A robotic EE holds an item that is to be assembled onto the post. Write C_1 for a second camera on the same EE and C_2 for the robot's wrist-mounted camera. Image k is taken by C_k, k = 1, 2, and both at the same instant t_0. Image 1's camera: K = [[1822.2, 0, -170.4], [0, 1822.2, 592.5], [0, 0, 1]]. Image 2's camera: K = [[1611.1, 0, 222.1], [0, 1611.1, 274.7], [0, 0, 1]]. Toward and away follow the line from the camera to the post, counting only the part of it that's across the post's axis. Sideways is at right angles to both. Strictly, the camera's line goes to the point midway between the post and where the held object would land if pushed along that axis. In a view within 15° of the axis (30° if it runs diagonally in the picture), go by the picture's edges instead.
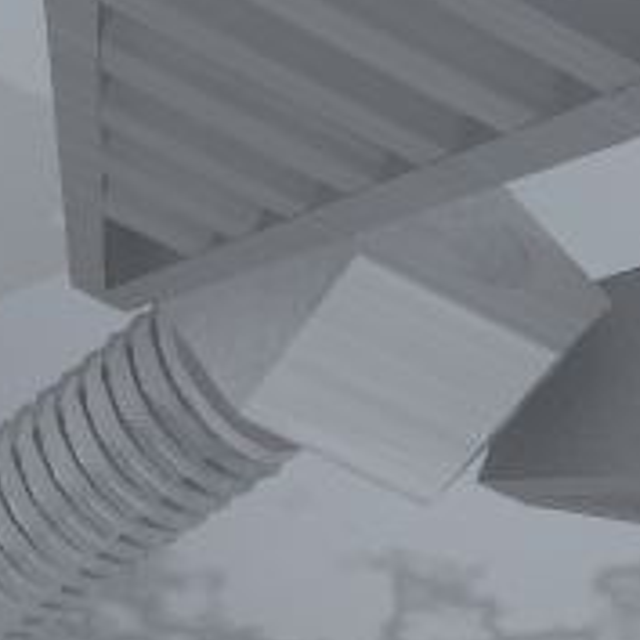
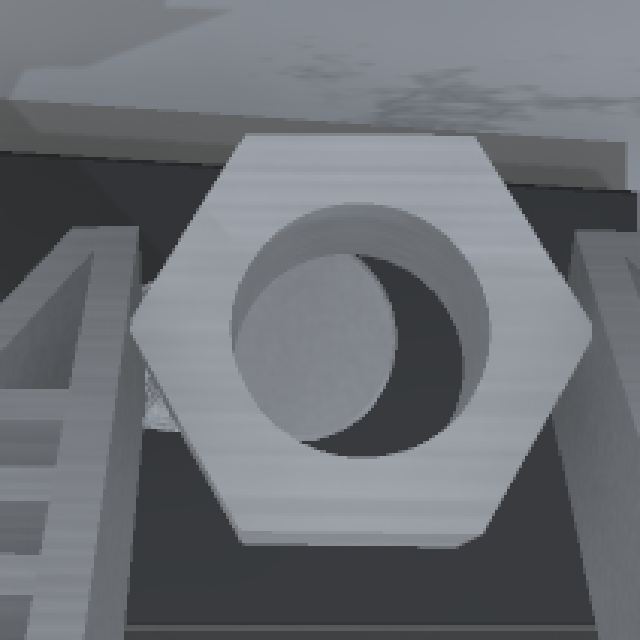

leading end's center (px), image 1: [315, 362]
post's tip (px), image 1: [240, 368]
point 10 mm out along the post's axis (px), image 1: [345, 290]
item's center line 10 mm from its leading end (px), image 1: [399, 252]
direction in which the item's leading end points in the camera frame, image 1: [-0.41, 0.68, 0.61]
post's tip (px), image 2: [300, 337]
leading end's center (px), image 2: [348, 364]
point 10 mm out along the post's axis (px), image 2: [340, 331]
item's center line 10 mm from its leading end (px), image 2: [357, 338]
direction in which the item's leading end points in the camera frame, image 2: [0.02, 0.22, 0.97]
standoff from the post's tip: 5 mm
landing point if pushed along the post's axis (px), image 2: [327, 366]
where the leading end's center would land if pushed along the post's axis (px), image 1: [258, 402]
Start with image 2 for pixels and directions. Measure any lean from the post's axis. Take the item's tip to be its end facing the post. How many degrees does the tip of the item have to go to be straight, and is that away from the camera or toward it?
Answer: 13°, toward the camera
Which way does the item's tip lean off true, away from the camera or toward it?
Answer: Away
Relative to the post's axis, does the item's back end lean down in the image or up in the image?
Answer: up
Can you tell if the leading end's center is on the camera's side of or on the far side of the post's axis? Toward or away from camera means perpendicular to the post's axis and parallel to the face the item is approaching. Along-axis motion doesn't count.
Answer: far side
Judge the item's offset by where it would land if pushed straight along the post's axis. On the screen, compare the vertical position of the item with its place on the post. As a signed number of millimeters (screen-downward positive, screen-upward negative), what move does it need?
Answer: -2 mm
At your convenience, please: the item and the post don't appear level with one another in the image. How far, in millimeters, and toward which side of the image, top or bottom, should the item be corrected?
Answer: Toward the top, 2 mm
